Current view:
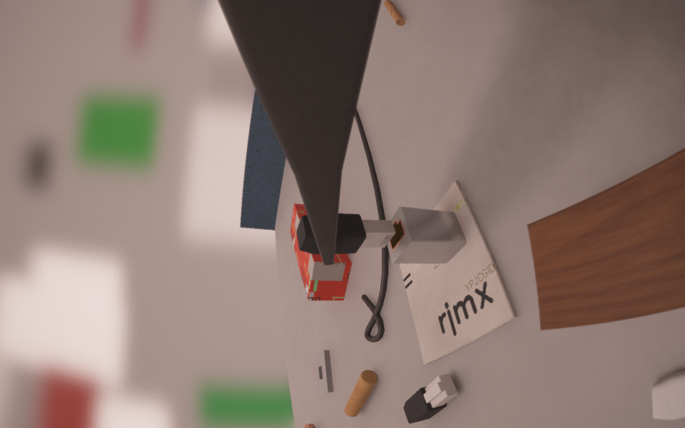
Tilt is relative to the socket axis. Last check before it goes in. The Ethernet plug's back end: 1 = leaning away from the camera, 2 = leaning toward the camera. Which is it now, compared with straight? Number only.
2
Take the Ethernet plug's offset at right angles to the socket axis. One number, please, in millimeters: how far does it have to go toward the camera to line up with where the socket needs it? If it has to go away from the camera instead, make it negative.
+3.5 mm
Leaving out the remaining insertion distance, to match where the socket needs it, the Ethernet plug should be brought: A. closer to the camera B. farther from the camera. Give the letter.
A
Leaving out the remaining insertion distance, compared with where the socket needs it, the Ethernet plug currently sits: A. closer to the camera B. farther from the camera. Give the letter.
B
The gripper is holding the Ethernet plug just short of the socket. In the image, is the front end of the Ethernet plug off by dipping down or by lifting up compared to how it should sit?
up
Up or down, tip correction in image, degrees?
Down 3°
